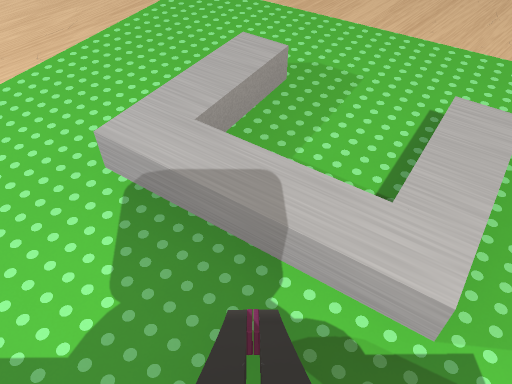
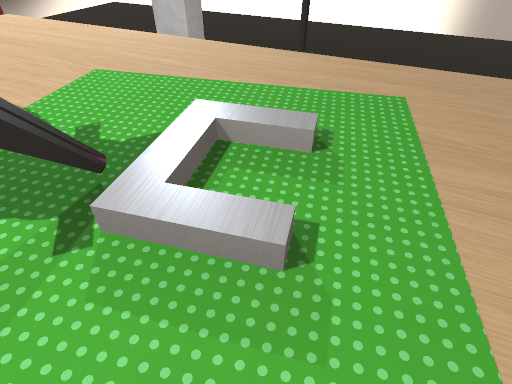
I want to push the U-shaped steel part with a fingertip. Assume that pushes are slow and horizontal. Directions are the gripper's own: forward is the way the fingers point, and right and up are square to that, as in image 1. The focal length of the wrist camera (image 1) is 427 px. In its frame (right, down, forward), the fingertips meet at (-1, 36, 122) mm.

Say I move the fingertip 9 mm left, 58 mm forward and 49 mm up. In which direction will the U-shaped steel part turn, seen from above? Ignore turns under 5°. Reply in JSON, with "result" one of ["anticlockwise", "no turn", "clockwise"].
{"result": "clockwise"}

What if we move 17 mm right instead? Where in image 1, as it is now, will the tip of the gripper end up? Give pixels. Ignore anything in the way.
(312, 318)
